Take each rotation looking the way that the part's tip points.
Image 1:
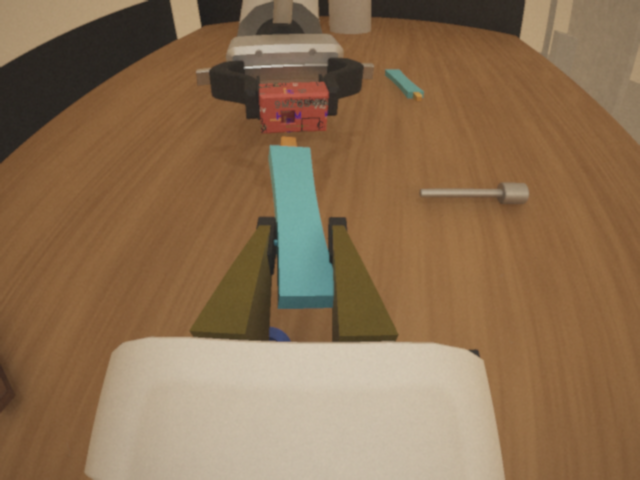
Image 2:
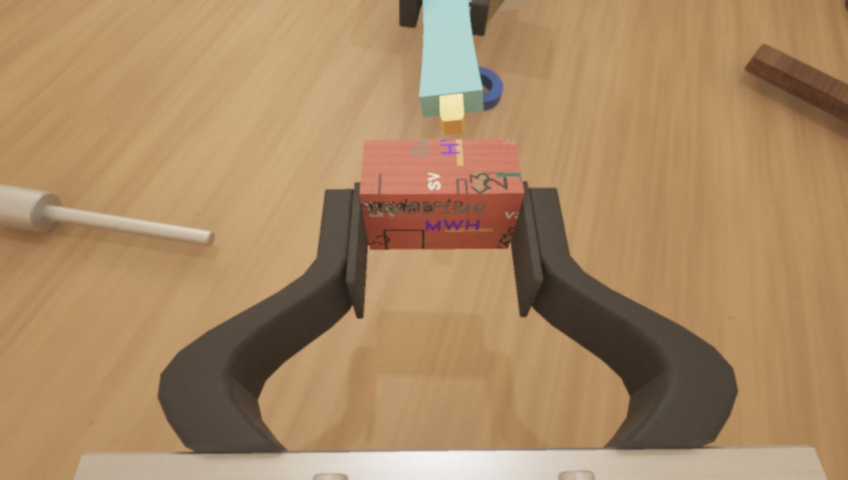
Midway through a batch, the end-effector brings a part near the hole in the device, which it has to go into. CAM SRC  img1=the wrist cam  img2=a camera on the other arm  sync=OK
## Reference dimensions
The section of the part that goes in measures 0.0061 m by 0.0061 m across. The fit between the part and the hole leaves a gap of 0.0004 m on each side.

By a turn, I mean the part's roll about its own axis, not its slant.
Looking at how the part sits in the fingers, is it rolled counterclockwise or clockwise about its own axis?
Clockwise
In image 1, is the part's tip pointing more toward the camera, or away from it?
Away
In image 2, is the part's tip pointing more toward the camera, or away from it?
Toward
